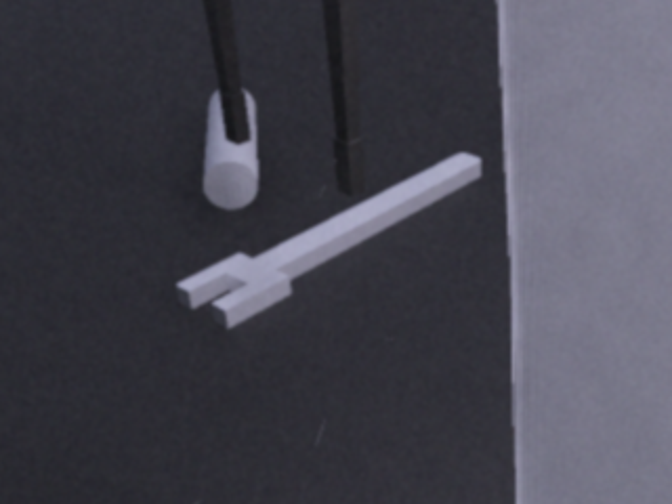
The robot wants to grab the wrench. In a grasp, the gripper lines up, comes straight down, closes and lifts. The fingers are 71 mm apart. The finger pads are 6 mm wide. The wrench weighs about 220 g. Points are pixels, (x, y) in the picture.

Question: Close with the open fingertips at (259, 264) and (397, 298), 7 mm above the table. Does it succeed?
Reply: No
